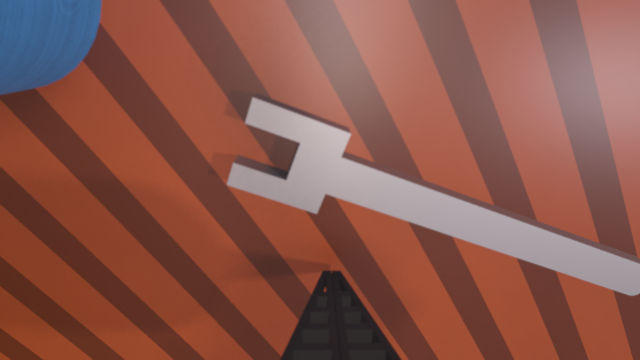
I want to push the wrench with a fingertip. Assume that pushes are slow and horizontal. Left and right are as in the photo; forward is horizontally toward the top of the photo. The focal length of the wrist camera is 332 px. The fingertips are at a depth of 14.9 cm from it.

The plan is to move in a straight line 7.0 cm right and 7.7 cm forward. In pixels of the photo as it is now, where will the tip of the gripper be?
(529, 100)

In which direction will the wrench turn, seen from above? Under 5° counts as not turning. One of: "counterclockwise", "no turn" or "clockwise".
clockwise

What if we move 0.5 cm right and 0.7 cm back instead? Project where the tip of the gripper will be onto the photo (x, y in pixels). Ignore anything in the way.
(341, 285)

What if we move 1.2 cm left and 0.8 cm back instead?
(306, 288)

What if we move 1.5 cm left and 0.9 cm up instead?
(296, 288)
